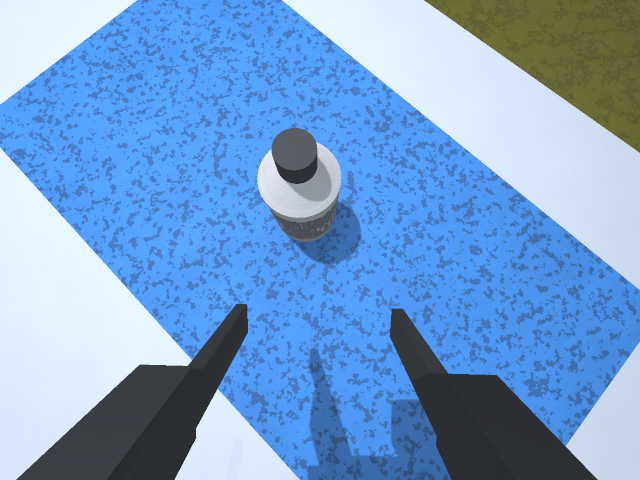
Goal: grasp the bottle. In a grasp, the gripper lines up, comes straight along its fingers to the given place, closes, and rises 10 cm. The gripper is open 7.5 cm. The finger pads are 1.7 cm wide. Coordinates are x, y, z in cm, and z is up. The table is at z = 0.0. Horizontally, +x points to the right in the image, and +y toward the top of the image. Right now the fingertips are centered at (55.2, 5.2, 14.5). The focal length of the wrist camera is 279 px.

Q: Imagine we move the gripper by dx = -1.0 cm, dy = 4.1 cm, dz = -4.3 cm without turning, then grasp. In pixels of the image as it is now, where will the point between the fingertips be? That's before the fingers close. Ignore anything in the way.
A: (305, 253)

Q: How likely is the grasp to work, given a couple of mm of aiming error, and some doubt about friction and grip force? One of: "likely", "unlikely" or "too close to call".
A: unlikely

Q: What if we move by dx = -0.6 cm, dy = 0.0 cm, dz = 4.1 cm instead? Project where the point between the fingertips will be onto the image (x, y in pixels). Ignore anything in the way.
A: (302, 331)

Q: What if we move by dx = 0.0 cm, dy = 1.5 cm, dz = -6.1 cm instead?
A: (319, 292)
